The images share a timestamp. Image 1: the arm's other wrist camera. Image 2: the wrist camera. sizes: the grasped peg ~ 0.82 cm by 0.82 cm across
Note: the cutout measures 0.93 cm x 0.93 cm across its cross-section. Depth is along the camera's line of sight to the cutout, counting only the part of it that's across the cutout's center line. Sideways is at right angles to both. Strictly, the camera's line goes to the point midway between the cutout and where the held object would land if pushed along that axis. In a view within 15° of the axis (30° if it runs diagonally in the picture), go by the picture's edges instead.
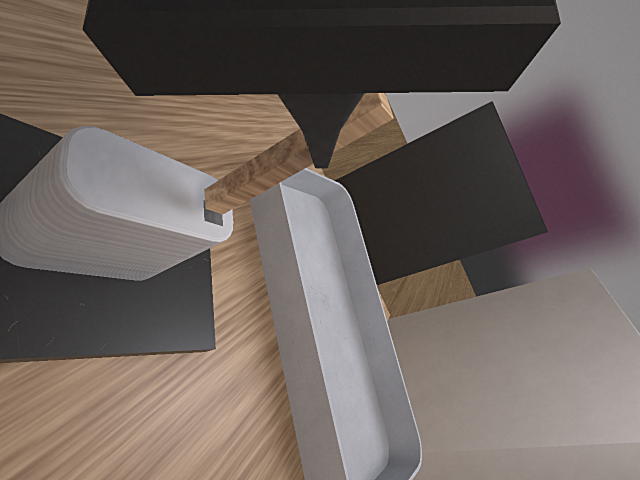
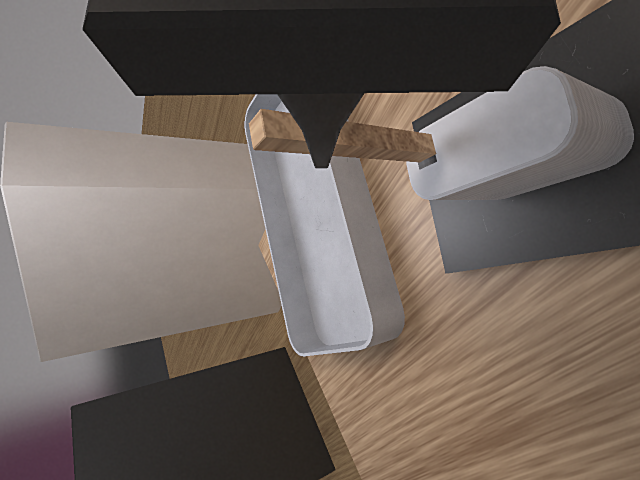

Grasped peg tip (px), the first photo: (213, 202)
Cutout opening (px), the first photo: (213, 213)
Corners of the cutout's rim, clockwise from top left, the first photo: (203, 199), (221, 206), (223, 226), (204, 220)
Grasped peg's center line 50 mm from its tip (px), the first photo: (319, 138)
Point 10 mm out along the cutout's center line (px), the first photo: (230, 203)
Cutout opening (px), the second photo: (425, 155)
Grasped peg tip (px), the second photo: (425, 148)
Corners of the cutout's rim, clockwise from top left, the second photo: (414, 149), (432, 140), (437, 161), (419, 169)
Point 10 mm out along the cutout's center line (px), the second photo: (409, 153)
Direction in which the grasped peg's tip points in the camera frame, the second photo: [0.81, -0.07, 0.58]
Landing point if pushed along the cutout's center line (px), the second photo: (436, 149)
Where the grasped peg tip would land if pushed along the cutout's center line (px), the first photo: (201, 209)

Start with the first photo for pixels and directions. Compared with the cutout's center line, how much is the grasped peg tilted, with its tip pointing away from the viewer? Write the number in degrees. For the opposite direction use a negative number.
0

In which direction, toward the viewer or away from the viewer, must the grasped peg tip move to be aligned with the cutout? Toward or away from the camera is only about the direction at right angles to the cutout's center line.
Away

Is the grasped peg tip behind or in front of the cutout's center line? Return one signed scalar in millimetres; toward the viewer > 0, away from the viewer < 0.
4

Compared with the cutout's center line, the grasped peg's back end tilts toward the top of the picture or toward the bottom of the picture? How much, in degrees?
0°

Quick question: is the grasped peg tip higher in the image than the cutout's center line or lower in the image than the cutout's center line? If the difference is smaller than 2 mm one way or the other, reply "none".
Higher

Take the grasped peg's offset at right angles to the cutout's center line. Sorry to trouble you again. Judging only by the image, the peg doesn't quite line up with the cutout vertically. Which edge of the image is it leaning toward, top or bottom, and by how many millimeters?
Top, 4 mm

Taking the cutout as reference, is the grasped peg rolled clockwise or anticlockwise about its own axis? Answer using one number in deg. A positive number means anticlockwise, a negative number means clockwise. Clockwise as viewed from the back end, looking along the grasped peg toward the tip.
1
